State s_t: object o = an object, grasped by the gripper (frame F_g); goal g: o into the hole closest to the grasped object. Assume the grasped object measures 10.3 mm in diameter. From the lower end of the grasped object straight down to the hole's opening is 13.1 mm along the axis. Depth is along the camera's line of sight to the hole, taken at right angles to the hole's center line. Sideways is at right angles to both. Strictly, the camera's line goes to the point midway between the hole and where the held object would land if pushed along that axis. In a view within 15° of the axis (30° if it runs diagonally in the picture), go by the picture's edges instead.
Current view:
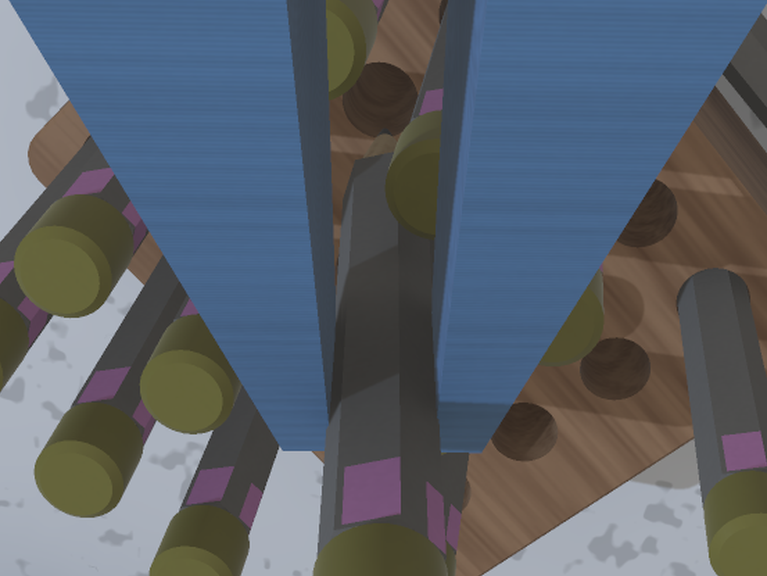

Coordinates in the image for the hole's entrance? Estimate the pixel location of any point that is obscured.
[380, 100]
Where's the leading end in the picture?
[385, 131]
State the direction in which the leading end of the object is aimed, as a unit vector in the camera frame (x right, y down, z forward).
[-0.01, -0.56, 0.83]
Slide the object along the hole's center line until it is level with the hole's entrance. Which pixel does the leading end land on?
[396, 101]
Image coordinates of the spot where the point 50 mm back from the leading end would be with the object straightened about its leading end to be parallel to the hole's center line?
[329, 291]
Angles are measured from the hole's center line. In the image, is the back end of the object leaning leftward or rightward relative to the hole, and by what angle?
Rightward, 6°
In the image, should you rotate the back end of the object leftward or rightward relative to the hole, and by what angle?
Leftward, 6°
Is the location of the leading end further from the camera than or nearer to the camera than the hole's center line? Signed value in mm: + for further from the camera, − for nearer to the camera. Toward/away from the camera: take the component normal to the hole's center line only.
-0.8
